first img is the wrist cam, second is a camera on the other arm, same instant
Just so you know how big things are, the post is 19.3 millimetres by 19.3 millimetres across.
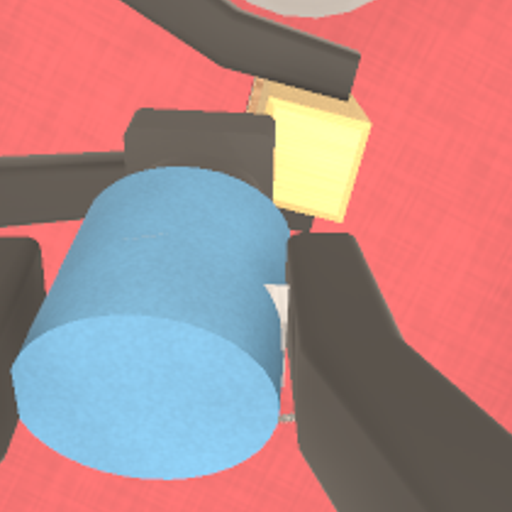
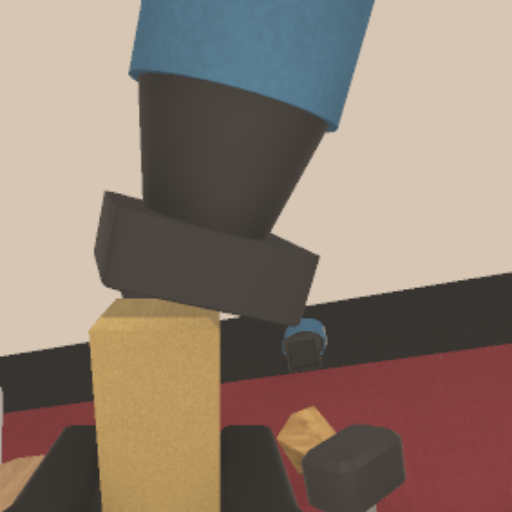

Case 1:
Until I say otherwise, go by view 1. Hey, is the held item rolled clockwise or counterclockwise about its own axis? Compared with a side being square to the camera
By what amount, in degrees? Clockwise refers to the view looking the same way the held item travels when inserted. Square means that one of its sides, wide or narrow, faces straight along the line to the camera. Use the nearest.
14 deg counterclockwise
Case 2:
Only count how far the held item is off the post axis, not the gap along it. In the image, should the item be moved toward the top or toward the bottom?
Top
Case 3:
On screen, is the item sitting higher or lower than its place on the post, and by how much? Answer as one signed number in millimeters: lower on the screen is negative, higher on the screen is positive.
-1.0 mm
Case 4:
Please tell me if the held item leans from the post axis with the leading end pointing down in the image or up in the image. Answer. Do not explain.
Up
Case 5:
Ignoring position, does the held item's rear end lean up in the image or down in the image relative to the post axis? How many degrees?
14 deg down
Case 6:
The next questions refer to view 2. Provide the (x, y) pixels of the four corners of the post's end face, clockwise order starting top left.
(116, 298), (211, 298), (209, 317), (100, 317)
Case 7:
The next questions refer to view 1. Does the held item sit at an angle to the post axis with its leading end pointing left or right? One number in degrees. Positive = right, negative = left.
3
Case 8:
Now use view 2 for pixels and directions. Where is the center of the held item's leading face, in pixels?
(189, 287)
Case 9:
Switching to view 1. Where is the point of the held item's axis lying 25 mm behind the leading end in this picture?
(184, 248)
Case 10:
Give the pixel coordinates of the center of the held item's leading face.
(204, 175)
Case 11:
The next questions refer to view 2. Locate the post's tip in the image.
(159, 307)
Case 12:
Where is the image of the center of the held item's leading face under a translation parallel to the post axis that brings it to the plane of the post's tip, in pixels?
(189, 331)
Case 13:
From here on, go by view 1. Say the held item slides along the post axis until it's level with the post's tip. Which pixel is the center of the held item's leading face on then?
(206, 168)
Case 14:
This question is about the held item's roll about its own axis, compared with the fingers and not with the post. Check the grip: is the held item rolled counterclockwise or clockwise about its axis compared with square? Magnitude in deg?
1 deg clockwise
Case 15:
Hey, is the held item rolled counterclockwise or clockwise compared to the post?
Counterclockwise
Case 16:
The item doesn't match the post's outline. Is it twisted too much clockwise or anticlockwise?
anticlockwise
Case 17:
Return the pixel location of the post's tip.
(306, 162)
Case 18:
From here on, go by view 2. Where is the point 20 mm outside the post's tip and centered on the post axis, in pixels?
(155, 172)
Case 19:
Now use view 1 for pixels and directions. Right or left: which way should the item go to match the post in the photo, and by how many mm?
Right, 18.1 mm
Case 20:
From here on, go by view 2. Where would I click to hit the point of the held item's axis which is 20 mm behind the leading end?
(226, 125)
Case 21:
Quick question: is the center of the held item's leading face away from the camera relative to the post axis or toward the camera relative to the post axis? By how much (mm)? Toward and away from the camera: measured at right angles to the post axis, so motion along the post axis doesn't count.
17.6 mm toward
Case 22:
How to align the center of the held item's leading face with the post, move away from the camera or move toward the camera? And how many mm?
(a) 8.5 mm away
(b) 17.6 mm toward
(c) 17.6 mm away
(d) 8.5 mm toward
c
